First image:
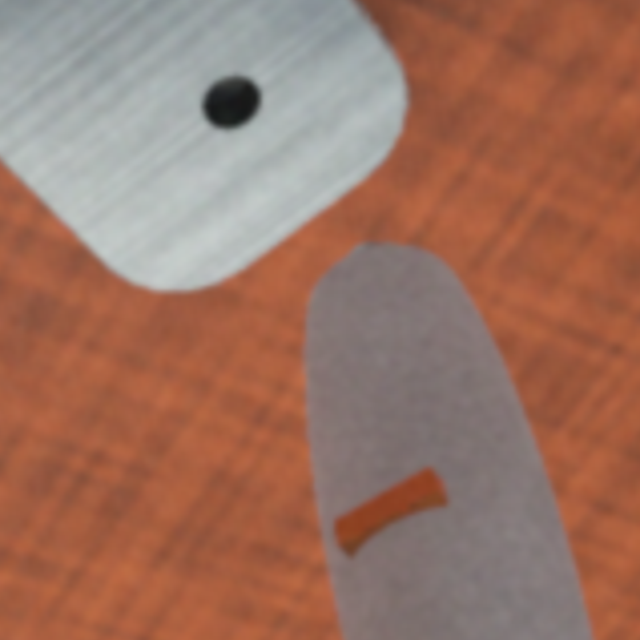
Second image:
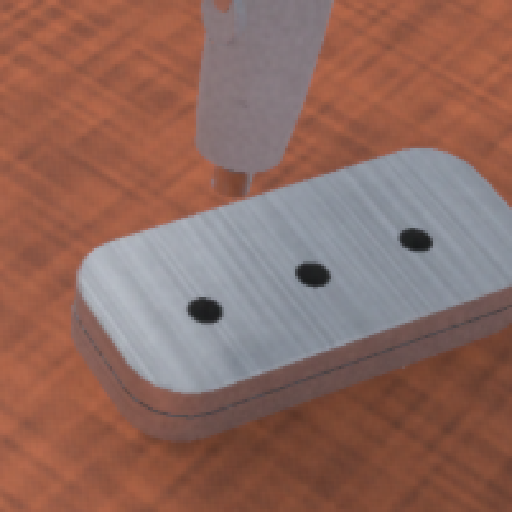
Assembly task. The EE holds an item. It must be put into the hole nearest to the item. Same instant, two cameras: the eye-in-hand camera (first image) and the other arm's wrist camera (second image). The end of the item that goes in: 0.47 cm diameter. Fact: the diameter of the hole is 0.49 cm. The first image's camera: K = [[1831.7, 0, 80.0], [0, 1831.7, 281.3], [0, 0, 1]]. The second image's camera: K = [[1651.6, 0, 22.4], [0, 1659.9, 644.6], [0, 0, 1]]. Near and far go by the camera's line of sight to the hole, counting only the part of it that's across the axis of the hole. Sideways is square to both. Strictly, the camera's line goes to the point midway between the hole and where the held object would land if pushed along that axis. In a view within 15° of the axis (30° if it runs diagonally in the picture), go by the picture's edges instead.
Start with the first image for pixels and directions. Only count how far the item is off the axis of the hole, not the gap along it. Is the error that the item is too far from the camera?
Yes
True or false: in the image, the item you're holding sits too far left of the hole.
False
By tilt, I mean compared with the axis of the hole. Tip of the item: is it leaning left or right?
Right.
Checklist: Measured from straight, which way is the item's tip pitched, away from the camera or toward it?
The tip is pitched 5° away from the camera.
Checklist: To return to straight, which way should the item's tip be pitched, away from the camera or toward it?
The tip should be pitched 5° toward the camera.
